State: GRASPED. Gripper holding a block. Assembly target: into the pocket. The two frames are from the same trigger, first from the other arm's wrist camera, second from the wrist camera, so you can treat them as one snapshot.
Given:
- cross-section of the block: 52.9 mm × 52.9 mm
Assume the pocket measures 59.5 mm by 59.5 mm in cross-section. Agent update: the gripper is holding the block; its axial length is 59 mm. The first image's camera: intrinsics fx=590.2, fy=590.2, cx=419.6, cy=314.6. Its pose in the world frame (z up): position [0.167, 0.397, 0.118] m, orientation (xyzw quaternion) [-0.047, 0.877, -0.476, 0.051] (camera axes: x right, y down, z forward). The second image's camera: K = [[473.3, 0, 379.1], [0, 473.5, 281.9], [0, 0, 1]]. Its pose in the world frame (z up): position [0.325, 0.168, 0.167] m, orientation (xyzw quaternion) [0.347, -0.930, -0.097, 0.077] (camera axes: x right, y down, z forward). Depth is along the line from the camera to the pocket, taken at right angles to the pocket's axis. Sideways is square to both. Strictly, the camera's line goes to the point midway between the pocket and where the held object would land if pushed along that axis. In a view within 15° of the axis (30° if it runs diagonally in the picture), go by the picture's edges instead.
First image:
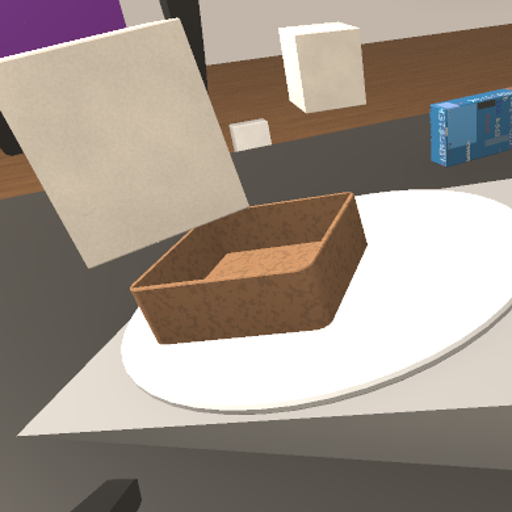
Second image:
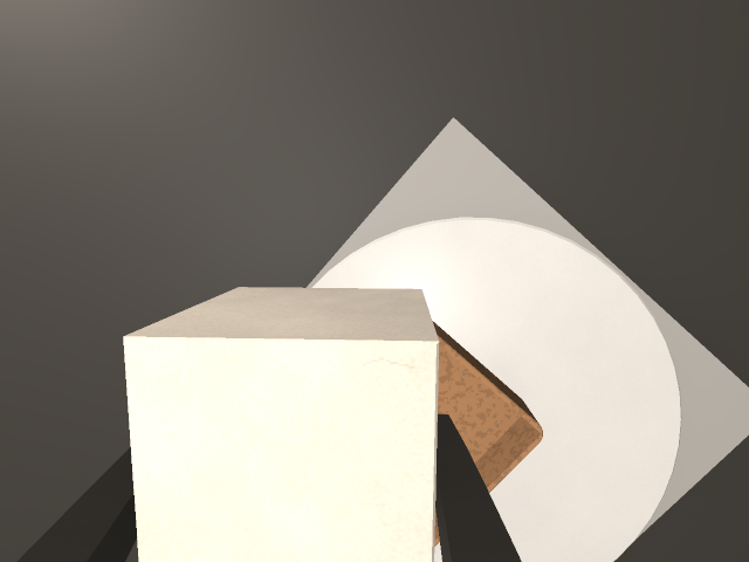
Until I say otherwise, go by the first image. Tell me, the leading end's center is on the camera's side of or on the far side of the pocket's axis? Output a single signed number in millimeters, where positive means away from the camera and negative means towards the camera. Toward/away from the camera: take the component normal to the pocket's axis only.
20.6

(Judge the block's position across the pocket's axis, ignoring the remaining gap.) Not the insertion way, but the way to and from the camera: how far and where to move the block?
20.6 mm closer to the camera

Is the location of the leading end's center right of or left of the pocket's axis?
Left
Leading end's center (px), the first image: (157, 218)
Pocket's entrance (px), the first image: (250, 236)
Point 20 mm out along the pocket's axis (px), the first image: (230, 181)
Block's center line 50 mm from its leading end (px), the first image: (89, 72)
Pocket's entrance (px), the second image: (409, 439)
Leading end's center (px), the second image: (330, 376)
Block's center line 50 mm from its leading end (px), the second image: (293, 462)
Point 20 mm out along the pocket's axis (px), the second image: (410, 472)
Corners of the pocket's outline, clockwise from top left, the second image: (401, 311), (541, 433), (416, 558), (280, 445)
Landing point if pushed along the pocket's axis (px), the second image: (335, 365)
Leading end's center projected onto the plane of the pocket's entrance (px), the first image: (169, 244)
